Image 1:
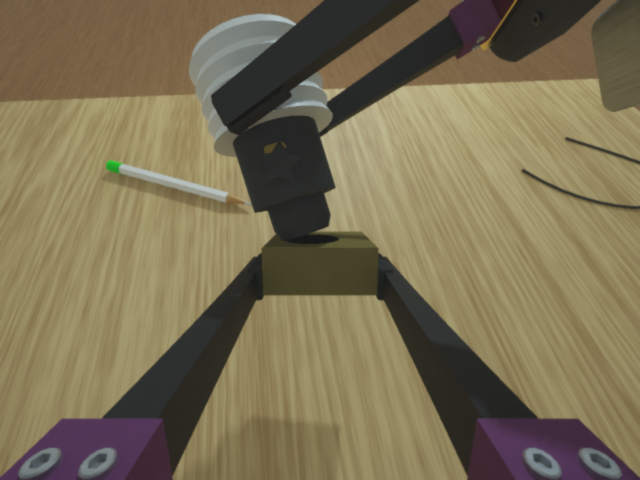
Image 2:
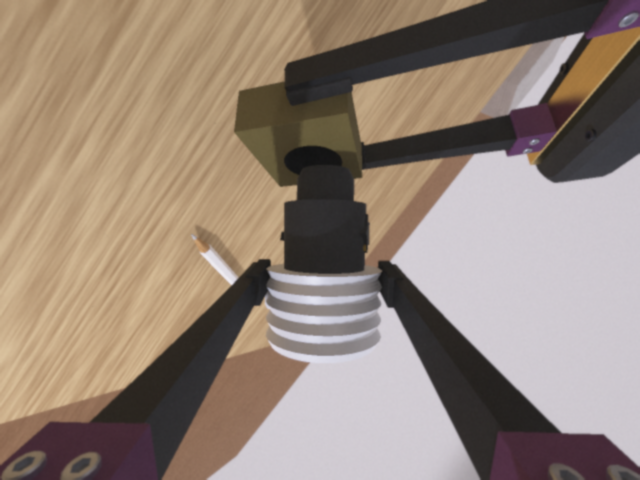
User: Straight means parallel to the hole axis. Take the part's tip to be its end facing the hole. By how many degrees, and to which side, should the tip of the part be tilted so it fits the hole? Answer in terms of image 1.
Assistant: 17° to the left
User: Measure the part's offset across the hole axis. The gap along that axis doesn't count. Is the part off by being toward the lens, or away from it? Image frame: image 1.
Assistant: Toward the lens, 6.0 mm.
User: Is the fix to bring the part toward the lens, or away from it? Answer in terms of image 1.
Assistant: Away from the lens, 6.0 mm.
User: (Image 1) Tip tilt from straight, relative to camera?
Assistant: 5° toward the camera.
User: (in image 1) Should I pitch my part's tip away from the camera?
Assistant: Yes.
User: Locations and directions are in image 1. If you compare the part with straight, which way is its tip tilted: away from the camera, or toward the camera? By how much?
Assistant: Toward the camera, 5 degrees
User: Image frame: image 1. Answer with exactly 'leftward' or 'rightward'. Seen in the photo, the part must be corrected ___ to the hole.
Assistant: rightward
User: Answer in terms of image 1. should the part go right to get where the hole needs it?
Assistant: yes
